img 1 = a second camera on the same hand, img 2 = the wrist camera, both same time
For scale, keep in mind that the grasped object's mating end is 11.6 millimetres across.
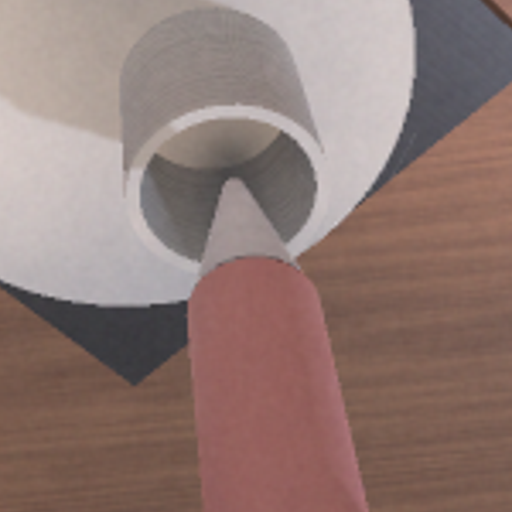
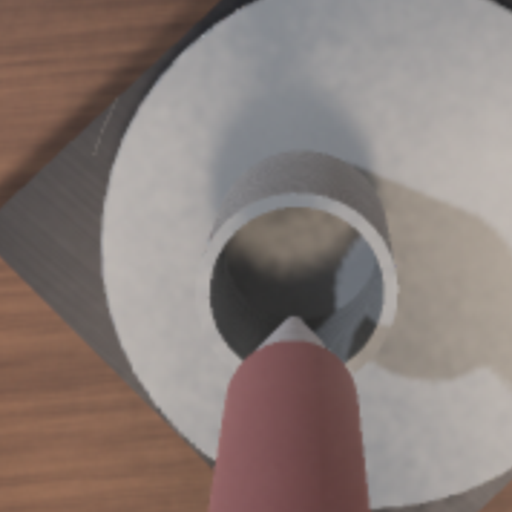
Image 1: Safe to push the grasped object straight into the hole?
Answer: Yes. It's lined up and straight, so slide it straight in.
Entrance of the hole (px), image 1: (228, 193)
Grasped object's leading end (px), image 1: (233, 187)
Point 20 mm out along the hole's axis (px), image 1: (251, 316)
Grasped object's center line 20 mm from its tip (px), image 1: (253, 312)
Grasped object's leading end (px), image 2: (293, 326)
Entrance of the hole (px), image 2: (296, 293)
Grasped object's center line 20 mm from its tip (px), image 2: (291, 405)
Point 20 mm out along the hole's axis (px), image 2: (291, 362)
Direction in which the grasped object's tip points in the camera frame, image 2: [-0.06, -0.07, 1.00]
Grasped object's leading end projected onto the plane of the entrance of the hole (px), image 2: (294, 317)
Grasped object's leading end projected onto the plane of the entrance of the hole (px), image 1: (230, 171)
